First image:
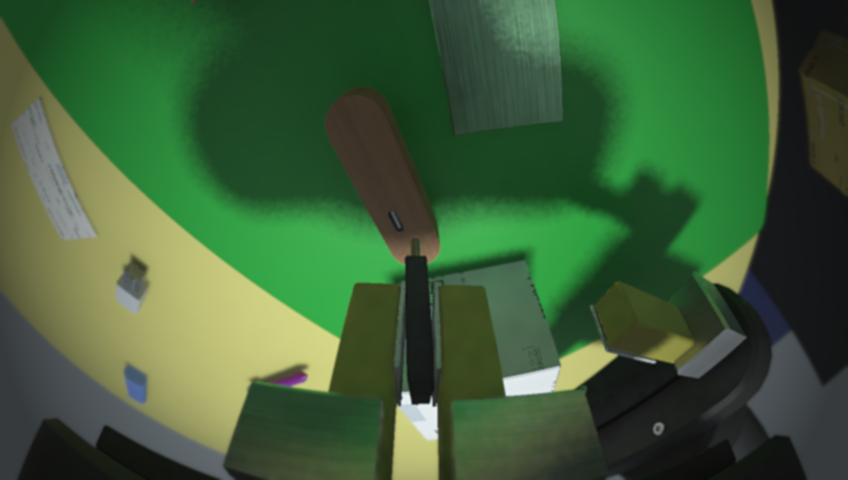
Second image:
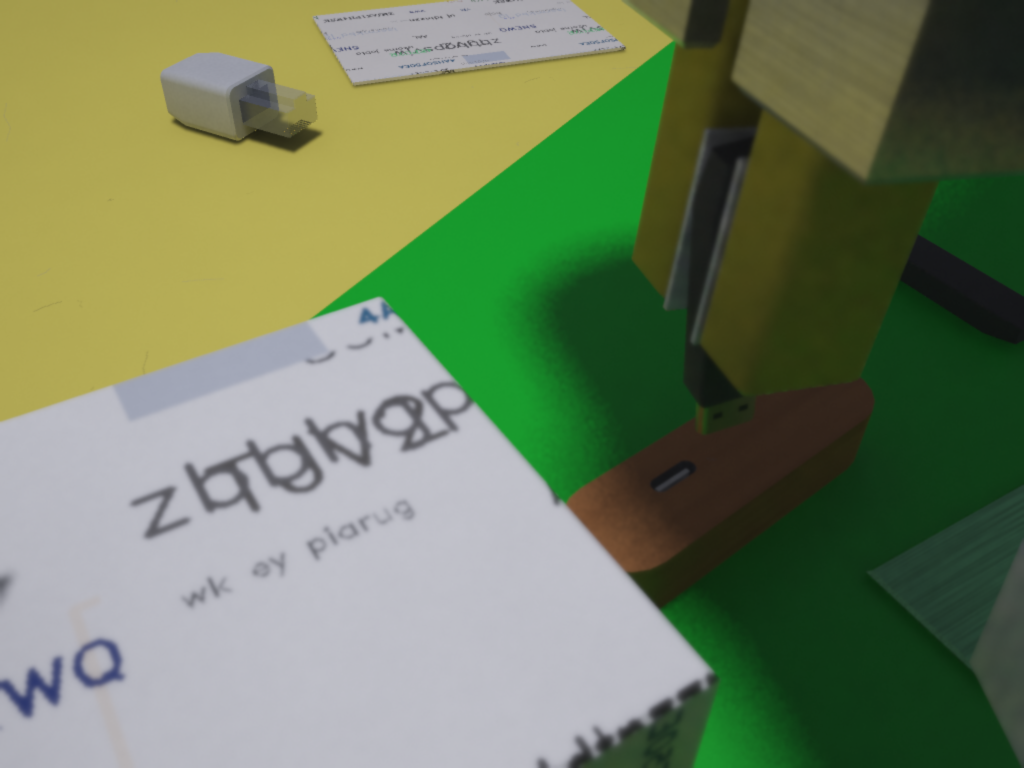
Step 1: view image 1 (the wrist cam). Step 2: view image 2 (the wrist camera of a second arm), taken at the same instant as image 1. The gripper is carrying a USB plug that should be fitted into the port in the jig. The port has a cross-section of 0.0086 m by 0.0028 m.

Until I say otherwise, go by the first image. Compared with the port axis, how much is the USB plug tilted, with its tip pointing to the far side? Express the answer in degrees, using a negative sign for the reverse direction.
-7
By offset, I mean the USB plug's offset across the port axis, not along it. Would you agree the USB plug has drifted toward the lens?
Yes
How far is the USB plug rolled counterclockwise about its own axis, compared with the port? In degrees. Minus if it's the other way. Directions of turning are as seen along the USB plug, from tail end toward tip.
-21
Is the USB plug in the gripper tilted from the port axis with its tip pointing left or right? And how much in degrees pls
2° left
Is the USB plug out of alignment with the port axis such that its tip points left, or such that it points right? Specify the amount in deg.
2° left
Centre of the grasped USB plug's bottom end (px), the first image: [414, 247]
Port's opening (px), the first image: [395, 221]
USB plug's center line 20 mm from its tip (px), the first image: [417, 311]
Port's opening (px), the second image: [673, 476]
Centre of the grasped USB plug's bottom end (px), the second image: [724, 422]
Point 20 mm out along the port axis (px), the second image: [693, 372]
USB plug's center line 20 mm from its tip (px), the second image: [735, 307]
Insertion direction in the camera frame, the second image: [-0.02, 0.75, 0.66]
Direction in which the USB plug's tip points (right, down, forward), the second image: [0.09, 0.71, 0.70]
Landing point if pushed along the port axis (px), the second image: [705, 500]
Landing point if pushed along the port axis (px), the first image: [414, 215]
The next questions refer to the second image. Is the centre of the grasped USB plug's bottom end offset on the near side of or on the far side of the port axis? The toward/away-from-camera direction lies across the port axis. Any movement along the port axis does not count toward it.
Near side
